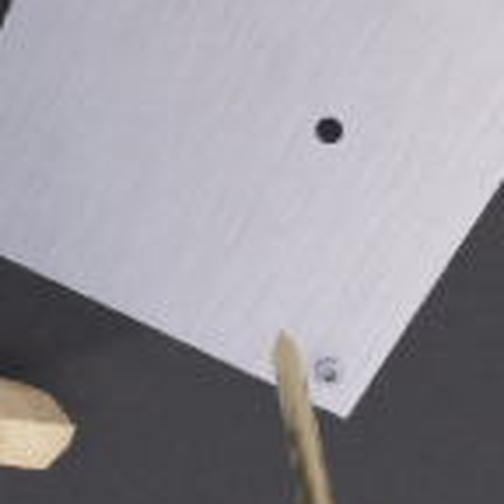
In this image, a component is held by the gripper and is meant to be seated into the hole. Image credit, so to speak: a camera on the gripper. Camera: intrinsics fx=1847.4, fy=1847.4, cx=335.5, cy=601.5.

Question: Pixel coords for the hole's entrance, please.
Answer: (328, 130)
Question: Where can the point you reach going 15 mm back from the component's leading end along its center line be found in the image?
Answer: (298, 413)
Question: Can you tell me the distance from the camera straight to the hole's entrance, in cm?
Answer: 22.9 cm
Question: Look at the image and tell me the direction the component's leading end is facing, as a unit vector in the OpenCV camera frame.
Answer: [-0.13, -0.62, 0.78]
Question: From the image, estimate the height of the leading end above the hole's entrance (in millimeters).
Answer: 51.1
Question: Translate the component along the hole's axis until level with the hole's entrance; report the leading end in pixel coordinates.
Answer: (297, 115)
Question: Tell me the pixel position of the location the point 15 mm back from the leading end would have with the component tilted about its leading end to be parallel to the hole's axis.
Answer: (274, 414)
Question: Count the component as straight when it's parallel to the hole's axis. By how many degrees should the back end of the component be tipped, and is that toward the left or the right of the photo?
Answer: 8°, toward the left.
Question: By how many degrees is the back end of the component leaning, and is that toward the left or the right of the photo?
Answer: 8°, toward the right.
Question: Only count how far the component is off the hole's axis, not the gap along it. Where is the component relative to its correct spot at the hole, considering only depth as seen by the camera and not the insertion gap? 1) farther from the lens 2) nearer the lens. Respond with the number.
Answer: 2
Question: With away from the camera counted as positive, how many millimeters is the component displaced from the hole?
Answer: -1.7 mm
